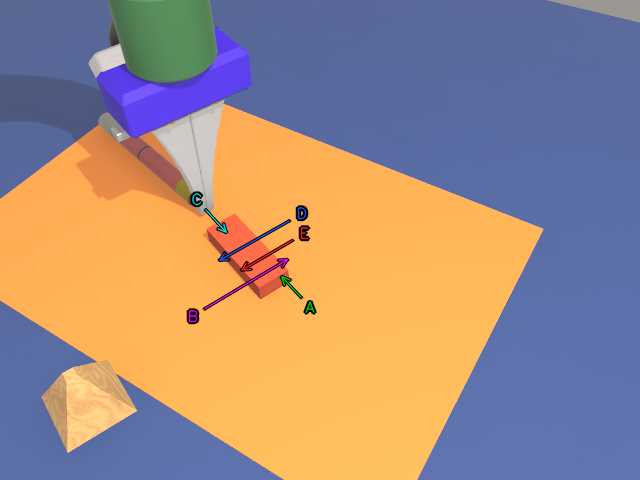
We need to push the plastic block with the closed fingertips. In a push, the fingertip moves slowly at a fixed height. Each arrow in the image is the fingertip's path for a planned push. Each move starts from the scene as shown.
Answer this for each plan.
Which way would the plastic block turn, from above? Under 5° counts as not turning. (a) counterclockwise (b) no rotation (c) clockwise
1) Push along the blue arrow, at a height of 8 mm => a
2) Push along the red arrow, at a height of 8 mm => c
